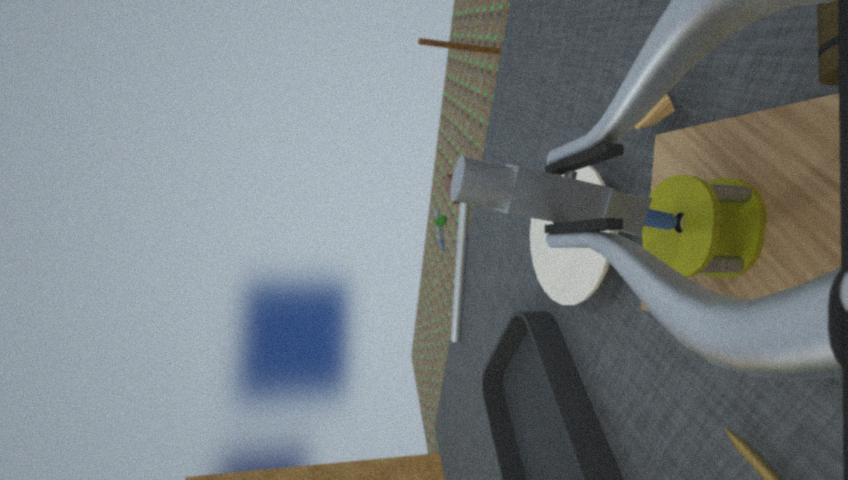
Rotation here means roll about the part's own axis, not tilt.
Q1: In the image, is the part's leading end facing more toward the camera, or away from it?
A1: Away
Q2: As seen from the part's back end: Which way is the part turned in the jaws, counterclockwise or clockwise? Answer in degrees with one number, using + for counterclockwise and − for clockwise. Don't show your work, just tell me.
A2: -15
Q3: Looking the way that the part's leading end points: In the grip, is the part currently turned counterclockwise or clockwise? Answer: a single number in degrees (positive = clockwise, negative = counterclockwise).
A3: 15
